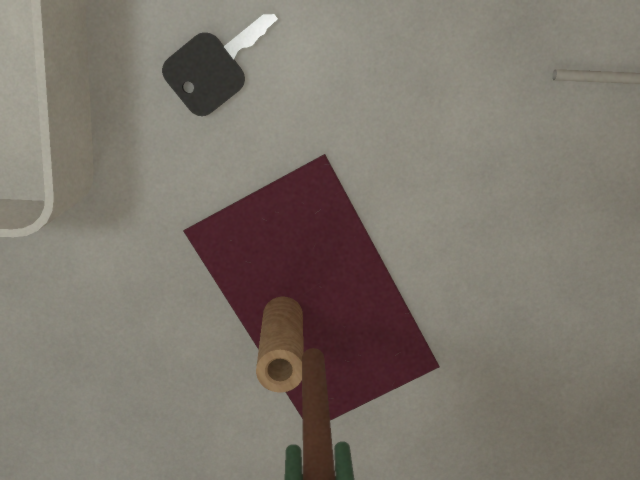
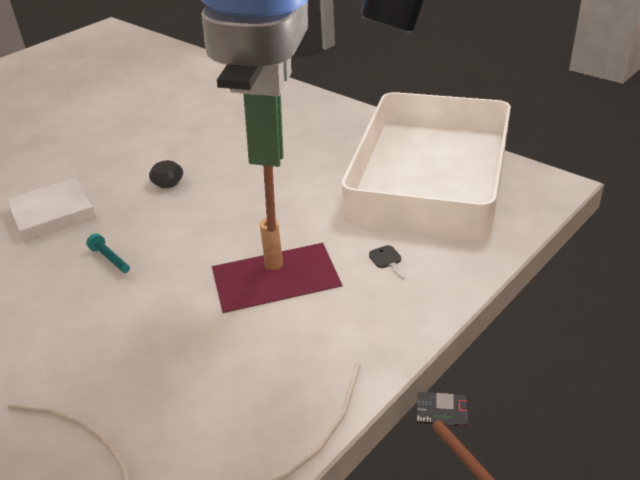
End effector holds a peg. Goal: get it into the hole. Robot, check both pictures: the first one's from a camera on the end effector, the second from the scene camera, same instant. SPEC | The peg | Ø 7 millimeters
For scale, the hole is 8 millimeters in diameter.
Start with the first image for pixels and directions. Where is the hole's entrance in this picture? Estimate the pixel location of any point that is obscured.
(280, 371)

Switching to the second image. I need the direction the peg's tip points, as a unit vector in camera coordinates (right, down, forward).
[0.00, 0.78, 0.62]

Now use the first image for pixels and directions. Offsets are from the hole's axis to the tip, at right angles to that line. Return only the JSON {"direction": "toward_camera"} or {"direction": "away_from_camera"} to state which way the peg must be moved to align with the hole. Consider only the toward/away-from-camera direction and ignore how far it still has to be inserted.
{"direction": "away_from_camera"}

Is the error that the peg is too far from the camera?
No

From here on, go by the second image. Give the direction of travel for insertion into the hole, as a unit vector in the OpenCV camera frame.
[0.06, 0.79, 0.61]

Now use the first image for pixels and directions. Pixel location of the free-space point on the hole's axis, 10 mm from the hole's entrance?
(279, 388)

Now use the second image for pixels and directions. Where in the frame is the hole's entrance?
(268, 223)

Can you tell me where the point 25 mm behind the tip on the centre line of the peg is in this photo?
(270, 203)

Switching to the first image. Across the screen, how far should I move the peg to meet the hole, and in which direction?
10.3 mm to the left

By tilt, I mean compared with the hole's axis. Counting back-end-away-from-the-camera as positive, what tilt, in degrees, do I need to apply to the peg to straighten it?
3 degrees

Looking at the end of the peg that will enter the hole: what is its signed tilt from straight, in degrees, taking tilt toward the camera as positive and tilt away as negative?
-3°

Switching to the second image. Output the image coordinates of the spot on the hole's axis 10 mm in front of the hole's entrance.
(267, 212)

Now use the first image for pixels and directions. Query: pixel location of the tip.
(313, 358)

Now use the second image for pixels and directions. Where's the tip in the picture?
(271, 229)

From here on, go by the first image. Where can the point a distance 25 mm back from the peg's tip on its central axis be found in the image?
(315, 398)

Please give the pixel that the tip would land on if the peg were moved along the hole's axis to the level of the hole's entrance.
(312, 354)

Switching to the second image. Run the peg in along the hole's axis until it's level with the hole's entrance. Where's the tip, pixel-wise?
(271, 231)

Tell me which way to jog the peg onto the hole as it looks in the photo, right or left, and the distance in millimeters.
Left, 1.6 millimeters
